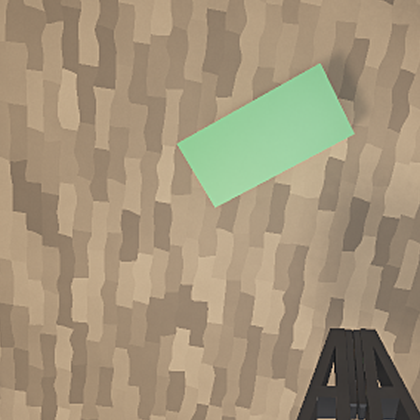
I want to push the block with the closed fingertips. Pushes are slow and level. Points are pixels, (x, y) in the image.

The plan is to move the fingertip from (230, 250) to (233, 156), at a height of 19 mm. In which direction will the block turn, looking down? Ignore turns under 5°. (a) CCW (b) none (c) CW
c
